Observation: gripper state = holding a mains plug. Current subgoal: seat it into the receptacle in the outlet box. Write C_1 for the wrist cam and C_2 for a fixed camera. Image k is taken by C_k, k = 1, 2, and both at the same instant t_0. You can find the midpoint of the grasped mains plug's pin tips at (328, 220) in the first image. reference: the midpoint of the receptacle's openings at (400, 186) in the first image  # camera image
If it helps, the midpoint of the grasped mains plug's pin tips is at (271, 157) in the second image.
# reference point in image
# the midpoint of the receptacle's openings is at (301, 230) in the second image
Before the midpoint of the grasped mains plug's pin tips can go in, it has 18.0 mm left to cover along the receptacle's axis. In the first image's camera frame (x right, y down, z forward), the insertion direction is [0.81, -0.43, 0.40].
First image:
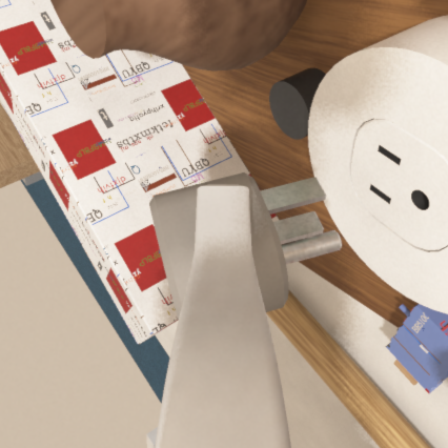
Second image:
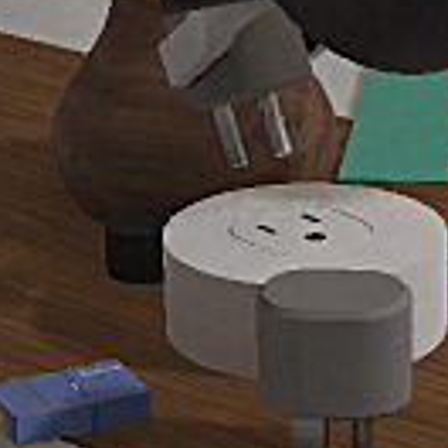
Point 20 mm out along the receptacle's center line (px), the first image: (339, 223)
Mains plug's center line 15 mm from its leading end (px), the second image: (253, 96)
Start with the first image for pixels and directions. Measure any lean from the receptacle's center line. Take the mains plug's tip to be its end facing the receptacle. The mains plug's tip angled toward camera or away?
toward
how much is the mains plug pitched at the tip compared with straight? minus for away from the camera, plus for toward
+16°
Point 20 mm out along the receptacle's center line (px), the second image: (299, 150)
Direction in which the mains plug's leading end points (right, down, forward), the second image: [0.28, 0.95, 0.13]
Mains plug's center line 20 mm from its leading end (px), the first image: (247, 242)
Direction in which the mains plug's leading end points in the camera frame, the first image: [0.96, -0.25, 0.10]
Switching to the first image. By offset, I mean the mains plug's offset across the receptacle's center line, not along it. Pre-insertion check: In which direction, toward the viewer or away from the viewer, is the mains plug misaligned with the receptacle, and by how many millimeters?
Away from the viewer, 6.6 mm
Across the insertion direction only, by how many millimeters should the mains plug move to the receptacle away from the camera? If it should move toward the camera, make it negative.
-6.6 mm
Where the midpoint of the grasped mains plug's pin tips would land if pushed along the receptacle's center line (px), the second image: (273, 228)
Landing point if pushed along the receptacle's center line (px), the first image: (381, 189)
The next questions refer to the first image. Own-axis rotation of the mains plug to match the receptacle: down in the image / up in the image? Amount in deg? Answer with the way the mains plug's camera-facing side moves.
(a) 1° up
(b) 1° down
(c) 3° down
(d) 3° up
d
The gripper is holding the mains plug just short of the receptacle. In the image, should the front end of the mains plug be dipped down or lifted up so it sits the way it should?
up
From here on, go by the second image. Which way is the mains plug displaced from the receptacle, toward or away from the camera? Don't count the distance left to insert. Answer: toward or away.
away
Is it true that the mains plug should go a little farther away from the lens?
No
